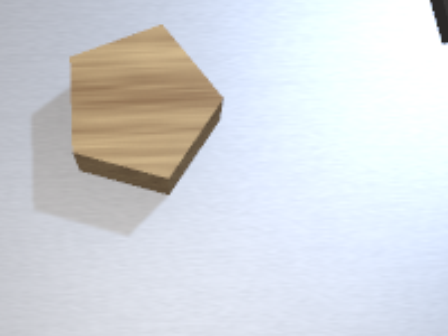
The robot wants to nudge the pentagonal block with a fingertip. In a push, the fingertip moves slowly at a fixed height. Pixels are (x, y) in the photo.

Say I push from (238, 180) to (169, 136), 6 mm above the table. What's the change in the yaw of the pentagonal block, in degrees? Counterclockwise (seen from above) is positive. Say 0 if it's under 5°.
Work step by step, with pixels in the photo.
In the photo, it goes mostly left.
The center of mass is at (140, 112). Projected to the push's height, it's at (141, 119).
The push's line passes through the center of mass.
Pushing left, through the center of mass, slides it with almost no turn.
Answer: 0
